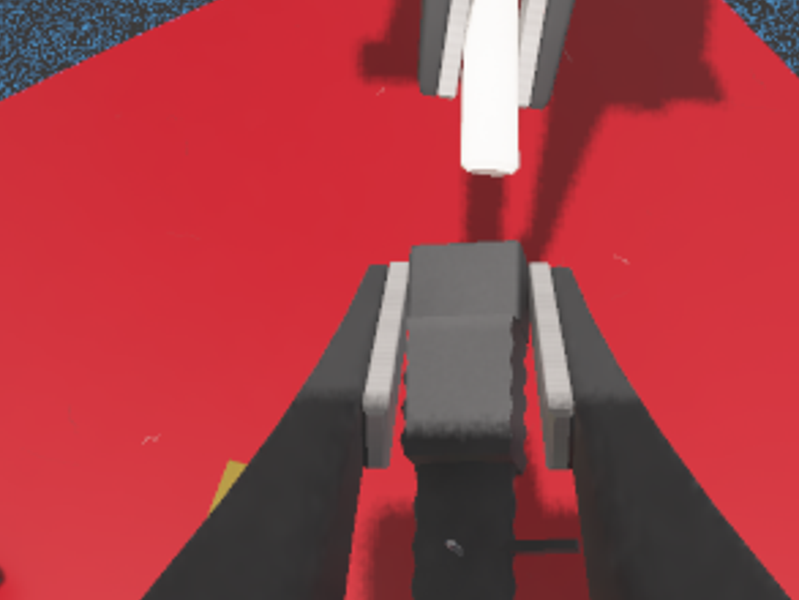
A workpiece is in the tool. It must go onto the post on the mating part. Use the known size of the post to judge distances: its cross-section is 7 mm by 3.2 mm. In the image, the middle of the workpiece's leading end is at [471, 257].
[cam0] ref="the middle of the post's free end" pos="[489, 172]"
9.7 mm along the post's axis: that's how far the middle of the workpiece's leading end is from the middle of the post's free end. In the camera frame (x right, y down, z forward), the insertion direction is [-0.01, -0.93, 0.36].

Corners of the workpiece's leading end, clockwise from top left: [408, 244], [519, 238], [530, 269], [425, 274]
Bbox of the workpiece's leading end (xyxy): [408, 238, 530, 274]
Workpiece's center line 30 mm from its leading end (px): [464, 508]
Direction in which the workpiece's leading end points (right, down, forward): [0.00, -0.93, 0.37]
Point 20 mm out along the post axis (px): [488, 330]
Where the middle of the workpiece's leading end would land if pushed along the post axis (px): [472, 183]
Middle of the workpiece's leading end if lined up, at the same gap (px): [489, 246]
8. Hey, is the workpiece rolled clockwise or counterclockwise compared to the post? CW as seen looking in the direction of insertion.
Counterclockwise
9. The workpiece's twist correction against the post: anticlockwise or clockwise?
The twist correction is clockwise.
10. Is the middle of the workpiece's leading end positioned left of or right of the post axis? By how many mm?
Left, 2.1 mm
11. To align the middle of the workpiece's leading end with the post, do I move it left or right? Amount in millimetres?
Right, 2.1 mm
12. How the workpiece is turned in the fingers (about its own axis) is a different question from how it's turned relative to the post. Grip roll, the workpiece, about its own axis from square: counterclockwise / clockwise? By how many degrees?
Counterclockwise, 11°
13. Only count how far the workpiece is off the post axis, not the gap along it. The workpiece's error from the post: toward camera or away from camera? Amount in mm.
Away from camera, 3.2 mm.
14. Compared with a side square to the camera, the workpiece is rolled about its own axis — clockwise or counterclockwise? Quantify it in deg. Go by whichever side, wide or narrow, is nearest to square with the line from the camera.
Counterclockwise, 11°
